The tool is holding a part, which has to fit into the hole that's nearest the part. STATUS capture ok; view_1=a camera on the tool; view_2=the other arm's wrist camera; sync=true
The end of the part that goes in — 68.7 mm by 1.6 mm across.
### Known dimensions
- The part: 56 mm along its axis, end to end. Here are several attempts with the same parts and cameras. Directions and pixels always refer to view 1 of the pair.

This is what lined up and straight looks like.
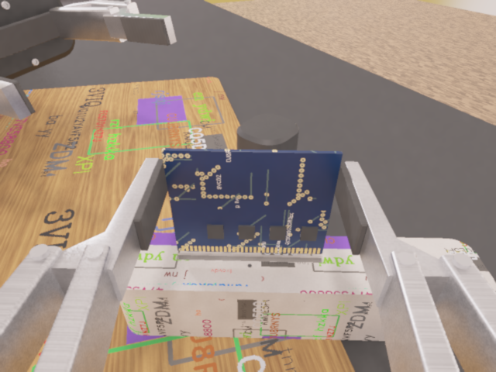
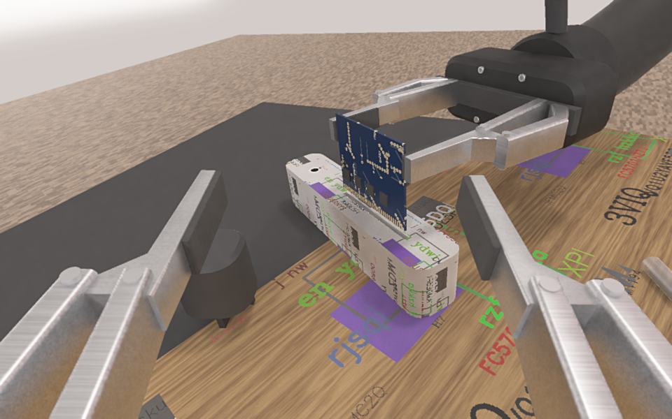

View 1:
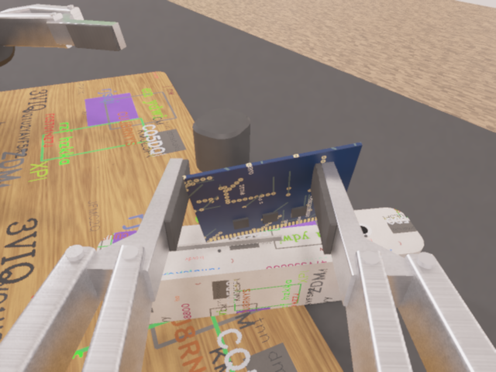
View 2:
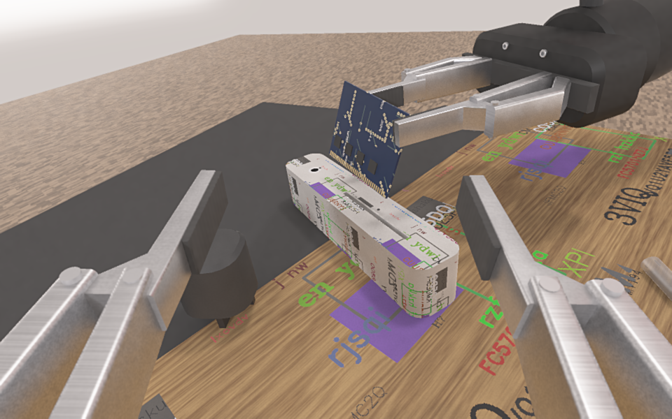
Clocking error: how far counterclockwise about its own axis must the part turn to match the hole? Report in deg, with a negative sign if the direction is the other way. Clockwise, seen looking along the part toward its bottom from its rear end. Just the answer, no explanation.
-2

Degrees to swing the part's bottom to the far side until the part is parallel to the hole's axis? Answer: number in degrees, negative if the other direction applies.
-17

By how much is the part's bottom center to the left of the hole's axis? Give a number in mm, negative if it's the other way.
-28.2

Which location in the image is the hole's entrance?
(218,243)

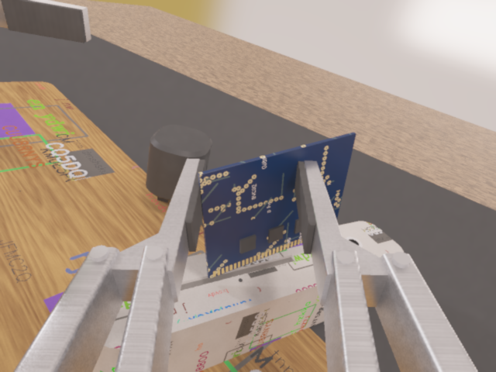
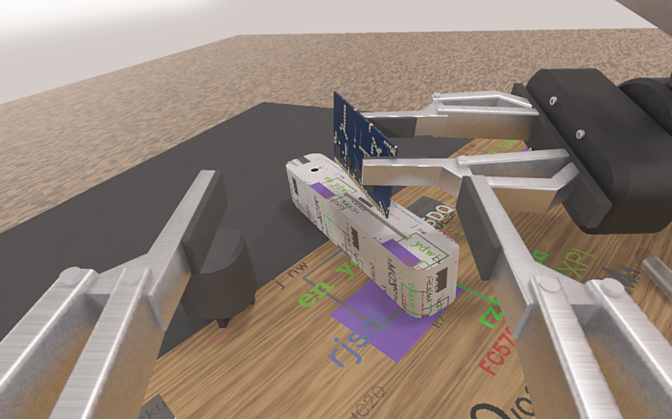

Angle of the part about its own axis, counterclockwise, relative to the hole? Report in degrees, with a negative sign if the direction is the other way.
-3

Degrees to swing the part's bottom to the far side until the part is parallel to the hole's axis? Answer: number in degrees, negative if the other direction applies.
-9

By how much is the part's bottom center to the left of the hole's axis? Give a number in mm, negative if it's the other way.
-14.8

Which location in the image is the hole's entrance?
(235,272)

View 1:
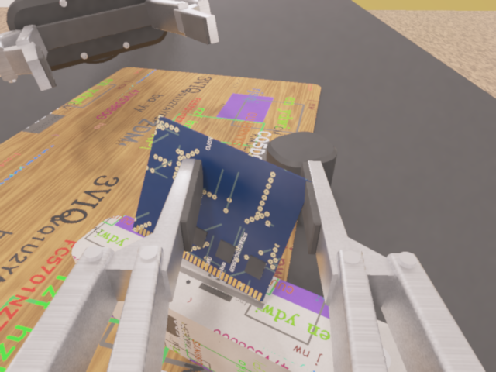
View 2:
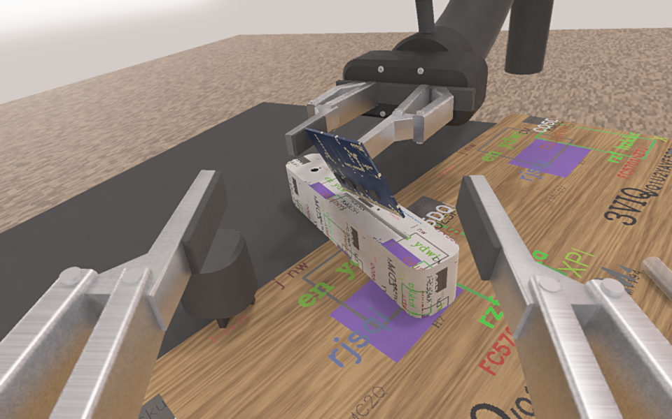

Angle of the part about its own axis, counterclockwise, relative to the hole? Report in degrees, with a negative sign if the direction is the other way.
+2

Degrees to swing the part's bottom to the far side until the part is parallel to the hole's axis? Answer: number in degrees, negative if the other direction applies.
+12

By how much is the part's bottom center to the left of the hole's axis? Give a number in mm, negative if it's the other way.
-0.4

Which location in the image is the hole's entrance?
(194,274)
